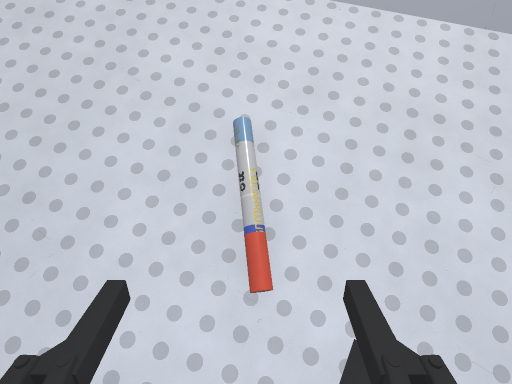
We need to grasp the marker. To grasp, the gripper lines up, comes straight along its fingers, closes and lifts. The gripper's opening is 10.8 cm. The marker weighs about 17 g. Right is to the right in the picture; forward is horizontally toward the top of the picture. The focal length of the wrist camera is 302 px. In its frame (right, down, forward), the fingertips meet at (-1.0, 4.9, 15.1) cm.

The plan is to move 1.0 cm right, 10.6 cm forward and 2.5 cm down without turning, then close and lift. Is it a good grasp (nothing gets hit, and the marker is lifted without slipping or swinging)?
No

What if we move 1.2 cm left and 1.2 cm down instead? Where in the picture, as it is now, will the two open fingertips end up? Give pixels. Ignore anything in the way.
(115, 292) and (316, 292)

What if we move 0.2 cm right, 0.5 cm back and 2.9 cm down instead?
(149, 302) and (334, 302)

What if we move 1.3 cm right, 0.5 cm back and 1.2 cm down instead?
(160, 301) and (363, 301)
